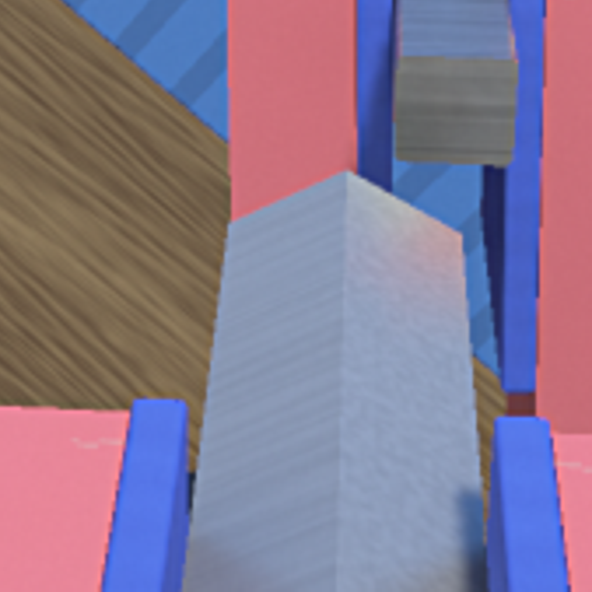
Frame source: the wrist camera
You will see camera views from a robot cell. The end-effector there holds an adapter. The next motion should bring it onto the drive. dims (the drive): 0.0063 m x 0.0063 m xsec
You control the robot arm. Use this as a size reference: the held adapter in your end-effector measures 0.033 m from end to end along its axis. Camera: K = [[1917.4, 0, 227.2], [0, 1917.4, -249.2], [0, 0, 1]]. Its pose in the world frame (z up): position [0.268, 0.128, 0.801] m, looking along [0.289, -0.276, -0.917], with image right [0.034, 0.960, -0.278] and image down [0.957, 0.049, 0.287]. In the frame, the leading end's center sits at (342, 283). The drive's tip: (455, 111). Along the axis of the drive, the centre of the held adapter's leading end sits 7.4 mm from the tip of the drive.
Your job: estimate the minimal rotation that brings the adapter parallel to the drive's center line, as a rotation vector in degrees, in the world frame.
[0, 0, 0]

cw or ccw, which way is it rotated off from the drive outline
ccw

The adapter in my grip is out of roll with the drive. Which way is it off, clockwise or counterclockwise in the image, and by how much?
Counterclockwise, by 30°.

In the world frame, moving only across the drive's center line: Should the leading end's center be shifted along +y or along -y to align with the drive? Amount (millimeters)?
6 mm +y

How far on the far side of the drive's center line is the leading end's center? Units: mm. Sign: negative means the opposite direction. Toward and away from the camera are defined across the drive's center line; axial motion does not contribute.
6

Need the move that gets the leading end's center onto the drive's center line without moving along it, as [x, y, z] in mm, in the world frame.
[-5.6, 5.8, -1.1]

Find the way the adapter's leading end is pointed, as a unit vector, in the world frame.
[-0.03, -0.21, -0.98]

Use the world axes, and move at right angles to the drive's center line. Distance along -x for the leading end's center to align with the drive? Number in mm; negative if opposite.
6
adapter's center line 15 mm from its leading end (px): (337, 485)
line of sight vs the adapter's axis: 34°
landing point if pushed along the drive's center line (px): (344, 203)
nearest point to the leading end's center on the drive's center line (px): (461, 185)
